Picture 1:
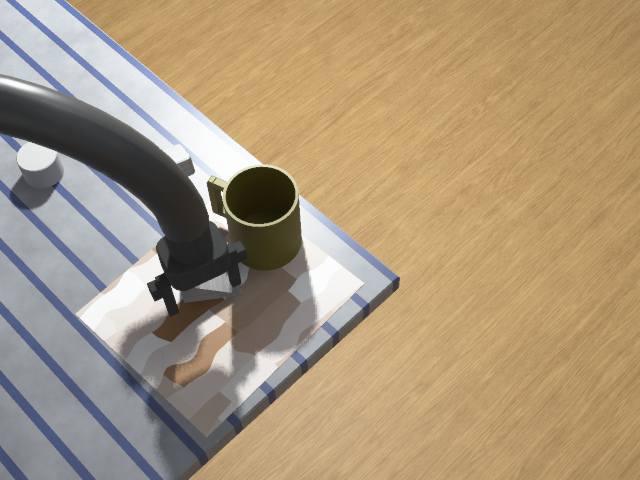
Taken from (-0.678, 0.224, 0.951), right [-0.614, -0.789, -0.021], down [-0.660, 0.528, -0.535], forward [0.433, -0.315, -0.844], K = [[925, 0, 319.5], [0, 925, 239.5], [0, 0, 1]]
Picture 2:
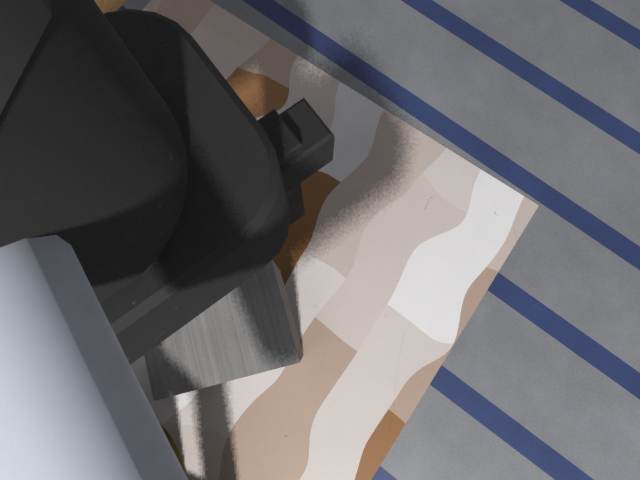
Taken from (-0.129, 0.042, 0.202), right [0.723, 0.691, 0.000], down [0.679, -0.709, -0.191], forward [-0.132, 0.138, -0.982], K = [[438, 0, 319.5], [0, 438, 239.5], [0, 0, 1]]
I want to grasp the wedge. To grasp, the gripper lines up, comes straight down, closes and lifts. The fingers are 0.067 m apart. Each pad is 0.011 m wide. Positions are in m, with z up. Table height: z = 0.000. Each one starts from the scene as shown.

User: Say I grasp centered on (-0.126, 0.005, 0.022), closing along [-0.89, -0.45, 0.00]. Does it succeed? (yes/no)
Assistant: no

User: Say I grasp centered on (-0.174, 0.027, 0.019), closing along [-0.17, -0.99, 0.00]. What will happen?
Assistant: It slips out of the fingers as they lift.
